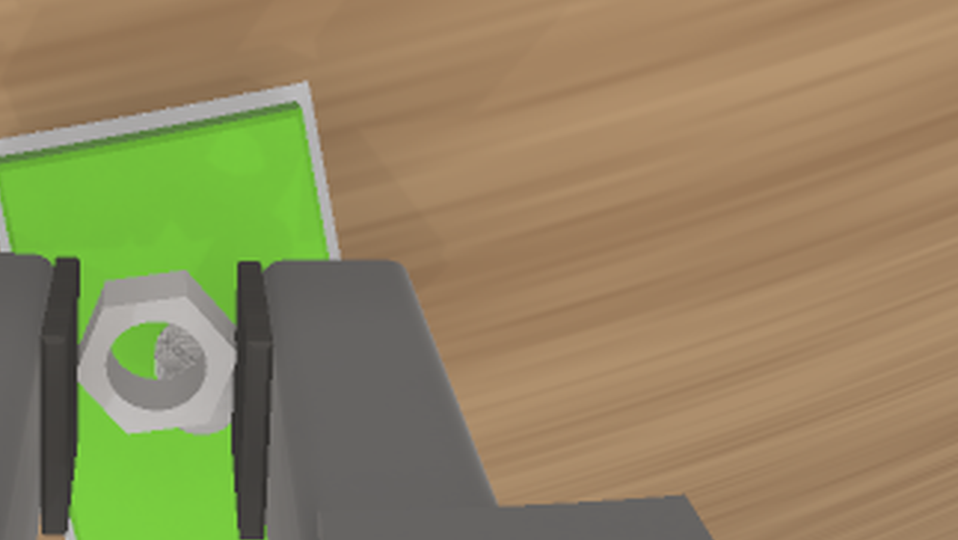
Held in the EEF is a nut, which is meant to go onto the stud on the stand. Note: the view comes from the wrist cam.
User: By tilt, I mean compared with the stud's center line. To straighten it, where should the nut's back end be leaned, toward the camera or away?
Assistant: It should be leaned toward the camera.
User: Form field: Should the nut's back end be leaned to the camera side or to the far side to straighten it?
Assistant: The back end should be leaned 5° to the camera side.
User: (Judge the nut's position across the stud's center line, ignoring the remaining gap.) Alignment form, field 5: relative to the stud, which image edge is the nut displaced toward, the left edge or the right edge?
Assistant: Left edge
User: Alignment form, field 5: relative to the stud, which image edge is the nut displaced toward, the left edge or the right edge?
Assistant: Left edge
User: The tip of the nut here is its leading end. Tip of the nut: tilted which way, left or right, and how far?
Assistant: 4° to the right
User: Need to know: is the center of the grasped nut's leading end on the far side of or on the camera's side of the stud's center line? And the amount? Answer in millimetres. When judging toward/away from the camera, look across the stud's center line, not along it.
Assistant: Camera's side, 7.4 mm
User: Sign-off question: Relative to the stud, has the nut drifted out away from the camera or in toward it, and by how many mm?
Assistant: In toward the camera, 7.4 mm
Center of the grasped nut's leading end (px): (156, 336)
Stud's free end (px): (202, 398)
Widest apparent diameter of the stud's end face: 81 px
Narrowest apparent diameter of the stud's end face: 74 px
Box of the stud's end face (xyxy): [161, 361, 242, 435]
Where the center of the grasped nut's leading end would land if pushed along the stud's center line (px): (156, 332)
